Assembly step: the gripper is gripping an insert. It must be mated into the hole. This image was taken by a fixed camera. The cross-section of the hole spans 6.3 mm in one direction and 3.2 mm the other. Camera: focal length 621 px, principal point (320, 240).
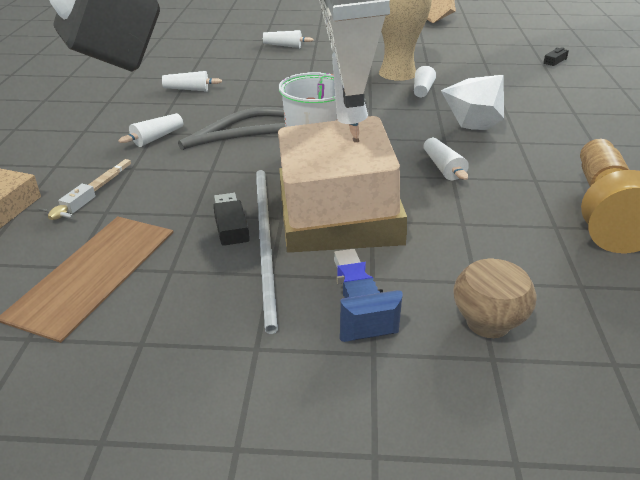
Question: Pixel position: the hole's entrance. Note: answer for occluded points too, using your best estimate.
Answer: (355, 139)
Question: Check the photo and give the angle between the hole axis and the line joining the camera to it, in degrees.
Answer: 62°
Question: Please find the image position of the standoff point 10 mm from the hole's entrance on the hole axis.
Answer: (354, 122)
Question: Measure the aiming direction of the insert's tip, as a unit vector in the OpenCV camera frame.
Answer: [0.18, 0.79, 0.59]
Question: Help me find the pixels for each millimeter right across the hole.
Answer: 1.9
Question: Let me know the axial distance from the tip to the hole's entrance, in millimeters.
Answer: 1.3 mm
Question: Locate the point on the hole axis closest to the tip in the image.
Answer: (355, 137)
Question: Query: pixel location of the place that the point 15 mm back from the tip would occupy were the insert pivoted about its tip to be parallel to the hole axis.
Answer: (354, 111)
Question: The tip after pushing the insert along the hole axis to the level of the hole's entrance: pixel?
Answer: (355, 139)
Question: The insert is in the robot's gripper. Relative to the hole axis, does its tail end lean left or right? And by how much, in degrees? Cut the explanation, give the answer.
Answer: Left, 5°
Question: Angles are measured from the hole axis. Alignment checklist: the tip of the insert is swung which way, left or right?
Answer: right
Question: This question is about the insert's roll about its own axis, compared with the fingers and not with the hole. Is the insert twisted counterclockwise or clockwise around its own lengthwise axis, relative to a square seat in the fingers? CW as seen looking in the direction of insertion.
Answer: Counterclockwise
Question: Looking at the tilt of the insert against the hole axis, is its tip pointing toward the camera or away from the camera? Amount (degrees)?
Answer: 0°
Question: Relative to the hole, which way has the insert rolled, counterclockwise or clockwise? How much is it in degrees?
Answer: Unclear from this view: somewhere between 1° clockwise and 40° counterclockwise. A closer look or another angle would help.
